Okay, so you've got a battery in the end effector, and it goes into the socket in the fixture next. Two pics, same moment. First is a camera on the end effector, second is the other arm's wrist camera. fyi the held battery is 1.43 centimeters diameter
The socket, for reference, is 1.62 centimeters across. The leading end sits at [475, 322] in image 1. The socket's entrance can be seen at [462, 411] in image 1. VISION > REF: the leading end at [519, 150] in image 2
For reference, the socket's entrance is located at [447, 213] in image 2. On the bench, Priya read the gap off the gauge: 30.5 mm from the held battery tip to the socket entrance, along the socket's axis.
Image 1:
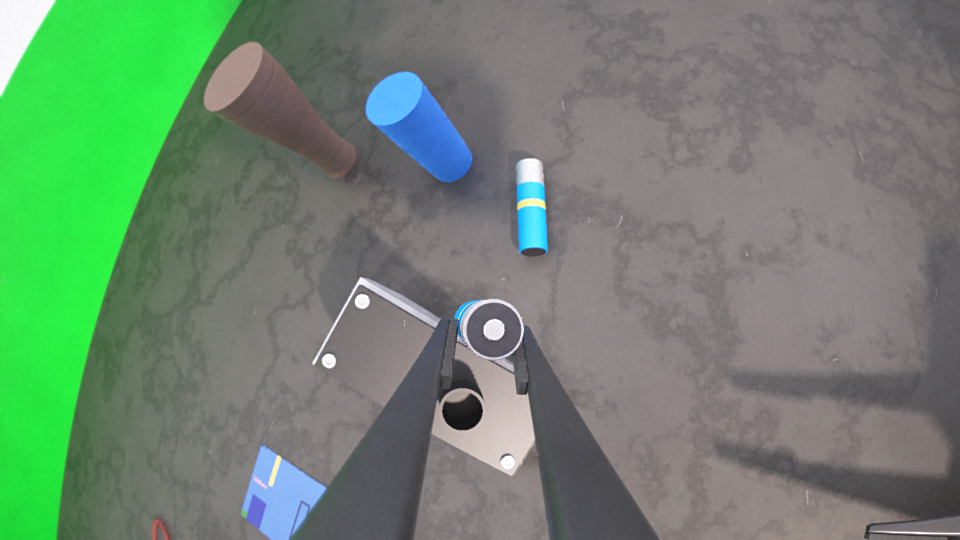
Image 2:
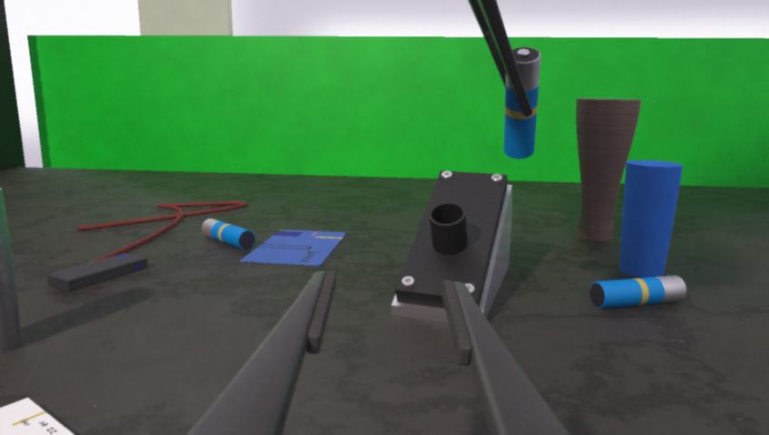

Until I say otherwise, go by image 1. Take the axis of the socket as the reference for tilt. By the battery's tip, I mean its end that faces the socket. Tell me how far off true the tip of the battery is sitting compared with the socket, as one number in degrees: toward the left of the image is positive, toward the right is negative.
3°
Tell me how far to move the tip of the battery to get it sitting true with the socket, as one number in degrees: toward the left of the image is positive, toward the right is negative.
-3°
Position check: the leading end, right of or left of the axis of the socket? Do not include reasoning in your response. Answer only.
Right
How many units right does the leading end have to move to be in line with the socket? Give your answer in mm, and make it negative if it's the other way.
-4.0
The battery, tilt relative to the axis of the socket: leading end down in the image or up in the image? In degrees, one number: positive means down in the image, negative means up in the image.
+1
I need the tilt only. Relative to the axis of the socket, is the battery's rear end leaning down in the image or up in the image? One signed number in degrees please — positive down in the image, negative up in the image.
-1
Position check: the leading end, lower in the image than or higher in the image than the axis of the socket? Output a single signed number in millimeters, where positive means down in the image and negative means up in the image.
-37.2
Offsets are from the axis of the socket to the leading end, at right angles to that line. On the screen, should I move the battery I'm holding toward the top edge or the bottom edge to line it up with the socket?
bottom
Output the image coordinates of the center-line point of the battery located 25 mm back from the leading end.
[483, 325]
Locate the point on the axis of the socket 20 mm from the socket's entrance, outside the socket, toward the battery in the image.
[463, 423]
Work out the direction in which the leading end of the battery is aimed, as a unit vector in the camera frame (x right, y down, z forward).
[-0.10, 0.07, 0.99]
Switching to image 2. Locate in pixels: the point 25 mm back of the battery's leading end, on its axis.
[521, 105]
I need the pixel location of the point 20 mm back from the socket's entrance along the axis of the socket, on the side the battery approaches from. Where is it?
[444, 182]
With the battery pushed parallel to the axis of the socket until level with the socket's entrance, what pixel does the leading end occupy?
[518, 200]
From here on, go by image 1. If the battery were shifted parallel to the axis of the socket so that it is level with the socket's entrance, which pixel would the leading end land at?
[472, 318]
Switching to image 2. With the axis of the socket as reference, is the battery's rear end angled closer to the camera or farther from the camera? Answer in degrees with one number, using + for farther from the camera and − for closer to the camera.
-2
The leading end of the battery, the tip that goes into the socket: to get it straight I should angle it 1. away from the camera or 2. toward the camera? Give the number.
2
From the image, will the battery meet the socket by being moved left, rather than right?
Yes
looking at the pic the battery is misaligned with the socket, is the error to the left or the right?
to the right
